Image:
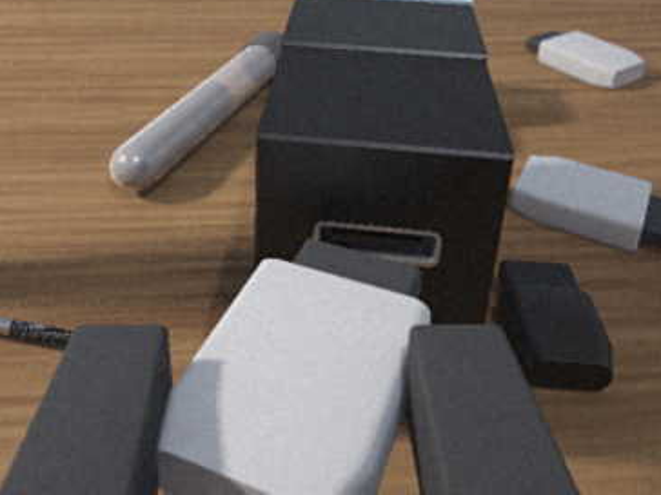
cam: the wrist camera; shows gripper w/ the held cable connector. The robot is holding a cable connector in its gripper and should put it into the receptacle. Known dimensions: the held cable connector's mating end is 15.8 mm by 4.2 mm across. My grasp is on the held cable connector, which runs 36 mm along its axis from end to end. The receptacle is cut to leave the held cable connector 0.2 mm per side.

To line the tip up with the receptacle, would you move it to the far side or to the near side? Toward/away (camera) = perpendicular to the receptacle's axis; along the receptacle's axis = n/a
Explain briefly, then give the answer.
Tip at [362, 264], receptacle at [376, 244]
Gap along the axis ≈ 5.6 mm
Pushed straight in, it lands at [363, 238]
Its miss has a component of 5.8 px to the near side
Scale that way ≈ 5.91 px/mm
Offset = 5.8 / 5.91 = 1.0 mm
So: Far side

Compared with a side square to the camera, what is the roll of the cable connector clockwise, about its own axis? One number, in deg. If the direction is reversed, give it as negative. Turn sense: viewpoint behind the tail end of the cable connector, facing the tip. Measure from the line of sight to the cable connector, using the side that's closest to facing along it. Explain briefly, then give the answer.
Across its tip, its midline runs from [307, 249] to [421, 280]
Square to the camera, that would run from [310, 234] to [417, 295]
So it's rolled about 19° counterclockwise
So: -19

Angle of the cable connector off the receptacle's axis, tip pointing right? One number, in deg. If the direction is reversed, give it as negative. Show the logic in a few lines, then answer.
Tip at [362, 264]
30 mm back along its center line: [266, 450]
If it were straight, that would be at [355, 470]
The difference has a component of 90.2 px left
At about 10.4 px/mm, that's 90.2 / 10.4 = 8.7 mm
Its tail end leans asin(8.7 / 30) = 17° that way, so its tip points right
So: 17

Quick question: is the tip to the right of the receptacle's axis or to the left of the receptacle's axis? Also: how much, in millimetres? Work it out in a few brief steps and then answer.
Tip at [362, 264], receptacle at [376, 244]
Gap along the axis ≈ 5.6 mm
Pushed straight in, it lands at [363, 238]
Its miss has a component of 12.9 px left
Scale that way ≈ 7.28 px/mm
Offset = 12.9 / 7.28 = 1.8 mm
So: Left, 1.8 mm
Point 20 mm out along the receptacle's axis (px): [375, 353]
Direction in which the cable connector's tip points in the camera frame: [0.40, -0.37, 0.84]
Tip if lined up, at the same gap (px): [376, 271]
